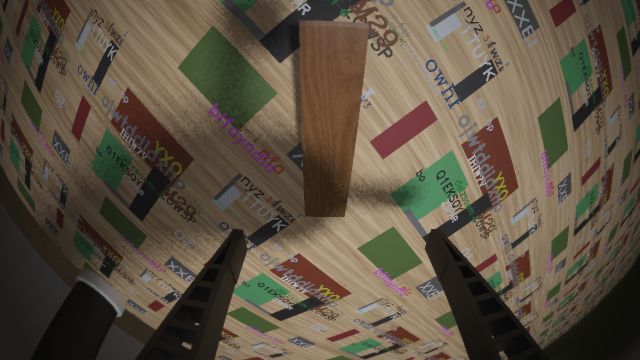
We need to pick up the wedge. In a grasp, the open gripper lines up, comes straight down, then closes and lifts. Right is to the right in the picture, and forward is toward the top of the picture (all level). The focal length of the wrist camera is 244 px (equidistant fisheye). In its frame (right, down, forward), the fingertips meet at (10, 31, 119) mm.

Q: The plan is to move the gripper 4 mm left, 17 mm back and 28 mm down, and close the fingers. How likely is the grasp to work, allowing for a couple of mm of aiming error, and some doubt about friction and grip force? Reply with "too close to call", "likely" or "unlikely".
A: unlikely
